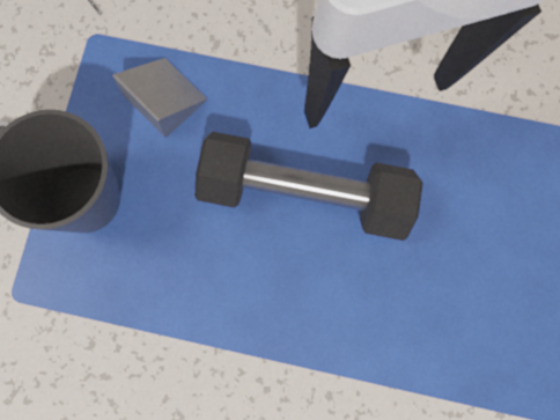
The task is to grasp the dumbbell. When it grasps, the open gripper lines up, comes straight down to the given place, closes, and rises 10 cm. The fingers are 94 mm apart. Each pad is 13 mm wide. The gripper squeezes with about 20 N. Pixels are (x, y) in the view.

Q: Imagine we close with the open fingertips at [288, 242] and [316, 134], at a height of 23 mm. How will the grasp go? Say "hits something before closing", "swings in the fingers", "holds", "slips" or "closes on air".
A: holds
